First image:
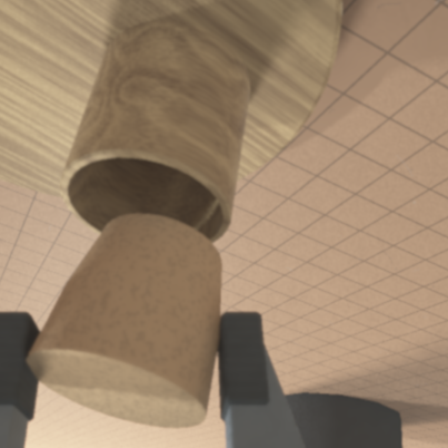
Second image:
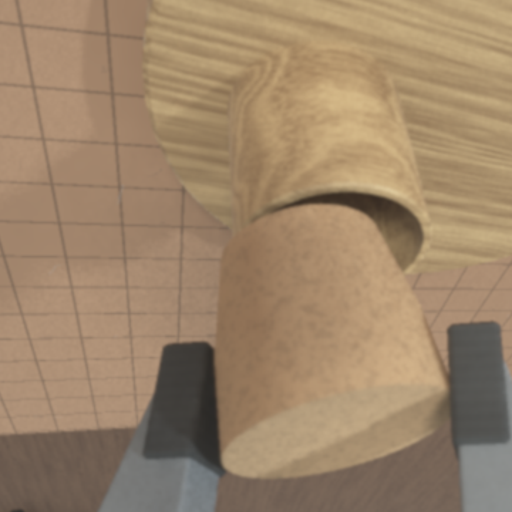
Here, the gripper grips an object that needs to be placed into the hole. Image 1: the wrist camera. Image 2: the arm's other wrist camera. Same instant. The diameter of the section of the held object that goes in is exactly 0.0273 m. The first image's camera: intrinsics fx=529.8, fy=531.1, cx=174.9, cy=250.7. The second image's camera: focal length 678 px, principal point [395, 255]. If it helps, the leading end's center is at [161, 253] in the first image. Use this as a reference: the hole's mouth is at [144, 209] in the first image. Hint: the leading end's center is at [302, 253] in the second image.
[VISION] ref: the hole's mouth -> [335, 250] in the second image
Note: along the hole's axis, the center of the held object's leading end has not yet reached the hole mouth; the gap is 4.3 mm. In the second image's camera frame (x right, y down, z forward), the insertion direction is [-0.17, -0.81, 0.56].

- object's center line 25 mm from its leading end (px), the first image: [118, 383]
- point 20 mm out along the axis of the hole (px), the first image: [119, 314]
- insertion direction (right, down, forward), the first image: [0.17, -0.86, 0.48]
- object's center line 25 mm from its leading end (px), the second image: [341, 423]
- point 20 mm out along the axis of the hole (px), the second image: [352, 369]
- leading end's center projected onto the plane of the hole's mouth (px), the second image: [299, 229]
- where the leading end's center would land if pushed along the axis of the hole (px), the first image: [165, 233]
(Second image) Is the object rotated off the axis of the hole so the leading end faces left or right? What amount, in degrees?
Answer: left, 5.5°
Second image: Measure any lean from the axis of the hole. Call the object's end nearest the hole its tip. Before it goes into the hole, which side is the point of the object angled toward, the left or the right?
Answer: It's angled toward the left.
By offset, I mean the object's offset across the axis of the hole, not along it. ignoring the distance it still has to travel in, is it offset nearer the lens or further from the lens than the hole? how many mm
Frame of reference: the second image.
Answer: nearer the lens, 6.3 mm
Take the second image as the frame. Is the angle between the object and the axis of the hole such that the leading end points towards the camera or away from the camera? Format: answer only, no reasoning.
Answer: towards
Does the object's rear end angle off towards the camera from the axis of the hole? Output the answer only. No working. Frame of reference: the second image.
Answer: no
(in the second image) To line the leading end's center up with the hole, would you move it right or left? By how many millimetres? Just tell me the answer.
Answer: right, 4.8 mm
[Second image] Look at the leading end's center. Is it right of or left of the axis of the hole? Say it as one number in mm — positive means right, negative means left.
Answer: -4.8
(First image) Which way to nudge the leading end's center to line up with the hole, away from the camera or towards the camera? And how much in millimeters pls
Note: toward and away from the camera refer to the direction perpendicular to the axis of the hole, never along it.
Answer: towards, 6.4 mm
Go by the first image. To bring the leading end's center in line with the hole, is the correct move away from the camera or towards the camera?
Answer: towards
